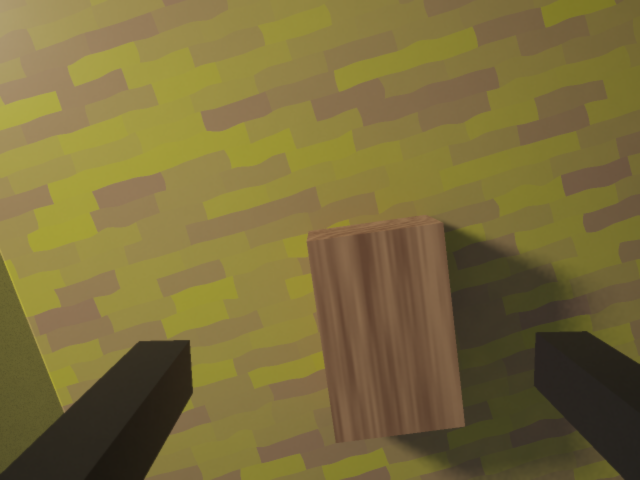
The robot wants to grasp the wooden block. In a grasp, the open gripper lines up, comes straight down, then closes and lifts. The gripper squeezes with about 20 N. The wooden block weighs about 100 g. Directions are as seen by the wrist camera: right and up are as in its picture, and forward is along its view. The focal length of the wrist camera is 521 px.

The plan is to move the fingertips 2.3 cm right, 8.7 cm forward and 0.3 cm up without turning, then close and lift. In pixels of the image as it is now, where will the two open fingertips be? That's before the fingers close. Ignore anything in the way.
(292, 311) and (504, 306)

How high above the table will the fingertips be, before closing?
1.7 cm

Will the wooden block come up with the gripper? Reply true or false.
true

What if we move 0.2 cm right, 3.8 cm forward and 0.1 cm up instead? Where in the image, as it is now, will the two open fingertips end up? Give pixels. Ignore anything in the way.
(225, 334) and (493, 328)

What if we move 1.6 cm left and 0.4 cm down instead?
(135, 378) and (473, 371)

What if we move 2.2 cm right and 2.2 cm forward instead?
(277, 347) and (572, 341)

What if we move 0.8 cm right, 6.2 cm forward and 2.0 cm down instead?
(250, 376) and (487, 371)
